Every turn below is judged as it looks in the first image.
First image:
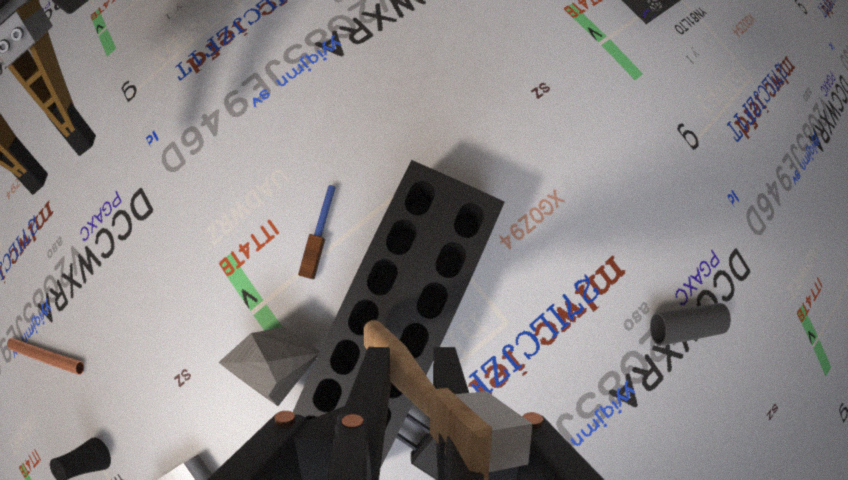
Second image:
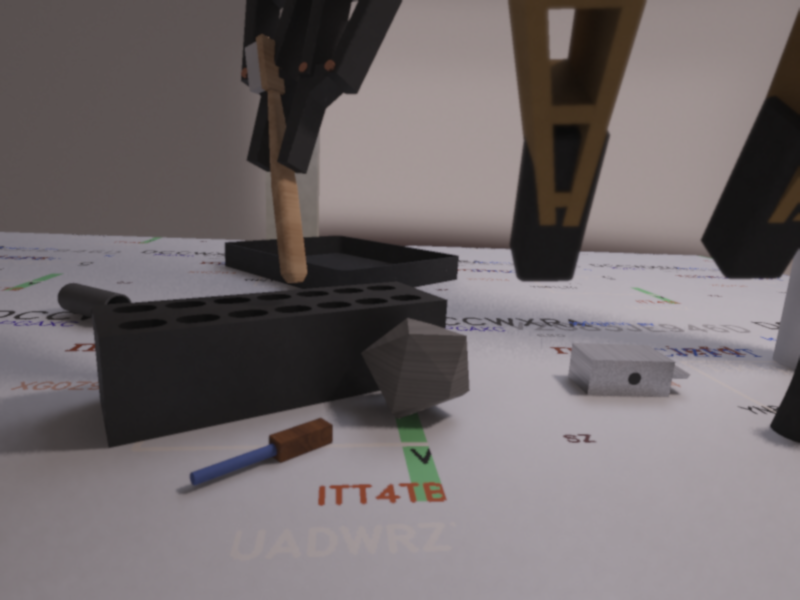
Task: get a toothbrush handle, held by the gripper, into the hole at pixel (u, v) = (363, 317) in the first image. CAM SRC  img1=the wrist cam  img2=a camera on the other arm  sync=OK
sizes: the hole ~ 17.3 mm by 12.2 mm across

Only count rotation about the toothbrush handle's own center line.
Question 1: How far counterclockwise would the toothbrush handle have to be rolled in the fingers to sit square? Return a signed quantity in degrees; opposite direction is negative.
+1.1
